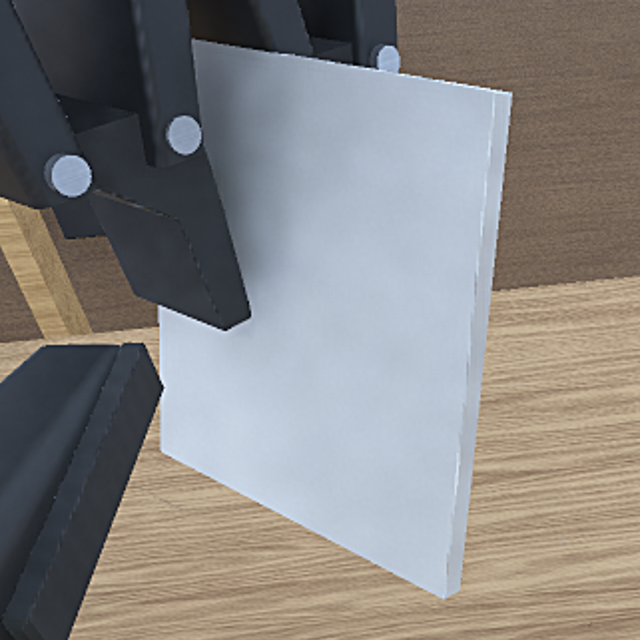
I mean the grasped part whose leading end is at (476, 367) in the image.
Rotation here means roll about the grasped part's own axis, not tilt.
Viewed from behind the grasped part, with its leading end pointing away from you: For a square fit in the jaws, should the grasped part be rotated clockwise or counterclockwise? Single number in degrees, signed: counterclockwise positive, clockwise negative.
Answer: -18
